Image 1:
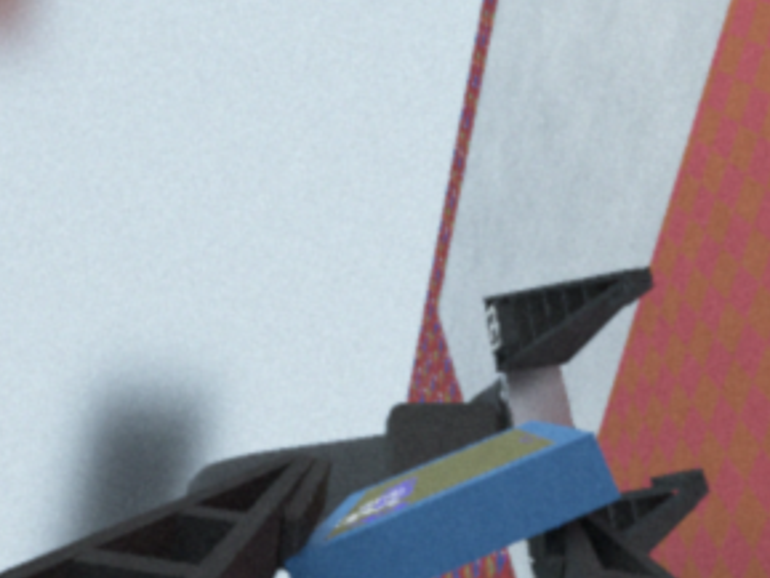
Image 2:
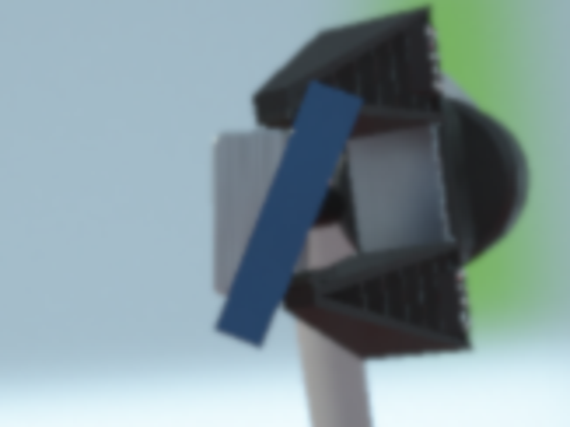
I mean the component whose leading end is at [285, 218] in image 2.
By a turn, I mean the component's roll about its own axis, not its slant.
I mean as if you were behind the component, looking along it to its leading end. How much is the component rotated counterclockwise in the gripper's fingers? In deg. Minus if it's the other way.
30

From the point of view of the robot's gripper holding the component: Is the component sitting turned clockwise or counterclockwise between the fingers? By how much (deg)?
counterclockwise, 30°

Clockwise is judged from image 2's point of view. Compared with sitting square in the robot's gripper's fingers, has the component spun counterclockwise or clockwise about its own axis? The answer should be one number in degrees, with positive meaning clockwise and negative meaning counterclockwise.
30

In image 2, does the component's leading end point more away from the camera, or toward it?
toward

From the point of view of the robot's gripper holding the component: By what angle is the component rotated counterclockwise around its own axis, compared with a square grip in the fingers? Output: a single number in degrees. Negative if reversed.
30
